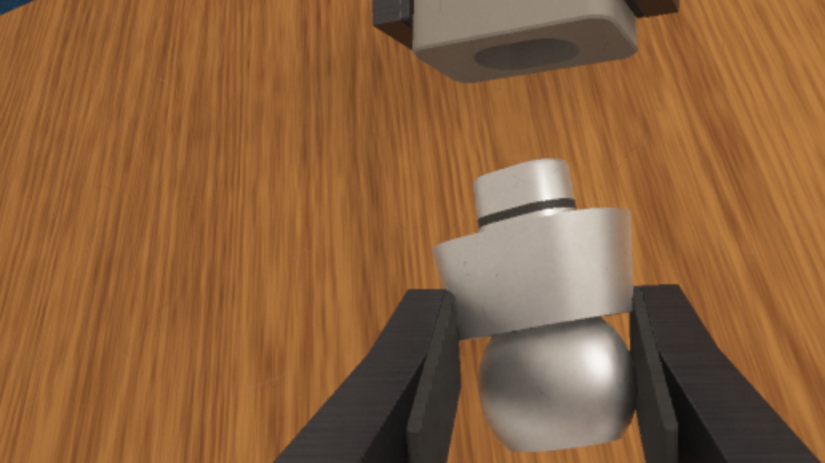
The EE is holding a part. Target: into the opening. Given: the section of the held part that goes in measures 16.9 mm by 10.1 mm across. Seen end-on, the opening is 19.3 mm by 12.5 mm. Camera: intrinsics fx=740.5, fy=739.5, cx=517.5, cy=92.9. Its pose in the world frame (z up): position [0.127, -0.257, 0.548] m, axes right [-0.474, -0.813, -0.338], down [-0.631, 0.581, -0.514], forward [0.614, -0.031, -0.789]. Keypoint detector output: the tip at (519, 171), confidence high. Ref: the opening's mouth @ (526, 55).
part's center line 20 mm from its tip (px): (539, 296)
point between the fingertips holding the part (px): (543, 335)
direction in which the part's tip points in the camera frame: [-0.16, -0.93, 0.32]
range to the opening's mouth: 13.1 cm
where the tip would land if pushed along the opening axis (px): (517, 49)

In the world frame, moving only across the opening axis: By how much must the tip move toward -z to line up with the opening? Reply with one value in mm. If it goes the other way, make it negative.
3

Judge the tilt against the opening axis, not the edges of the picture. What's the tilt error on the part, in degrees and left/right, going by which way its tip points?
8° left

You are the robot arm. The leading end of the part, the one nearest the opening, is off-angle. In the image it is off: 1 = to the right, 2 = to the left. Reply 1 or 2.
2

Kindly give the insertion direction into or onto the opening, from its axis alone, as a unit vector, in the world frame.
[0.80, -0.55, 0.25]

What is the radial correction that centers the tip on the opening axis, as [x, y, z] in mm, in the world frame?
[0.4, -0.8, -3.2]

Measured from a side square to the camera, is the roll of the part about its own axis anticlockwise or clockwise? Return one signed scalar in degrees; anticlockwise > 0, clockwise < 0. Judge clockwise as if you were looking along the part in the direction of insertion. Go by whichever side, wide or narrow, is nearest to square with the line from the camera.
31

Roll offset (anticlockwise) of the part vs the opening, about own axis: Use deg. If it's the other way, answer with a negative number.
10

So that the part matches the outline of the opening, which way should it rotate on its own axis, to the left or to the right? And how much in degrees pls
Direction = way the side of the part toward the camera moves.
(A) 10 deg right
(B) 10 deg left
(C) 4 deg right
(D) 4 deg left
A

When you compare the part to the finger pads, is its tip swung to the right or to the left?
left

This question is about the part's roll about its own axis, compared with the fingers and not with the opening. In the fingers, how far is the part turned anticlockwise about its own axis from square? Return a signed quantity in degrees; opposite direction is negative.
30

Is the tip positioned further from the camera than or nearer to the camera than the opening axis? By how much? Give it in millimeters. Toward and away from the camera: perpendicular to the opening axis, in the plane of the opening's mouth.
3 mm nearer

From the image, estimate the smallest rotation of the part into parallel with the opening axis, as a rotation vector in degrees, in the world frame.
[3, 1, -8]
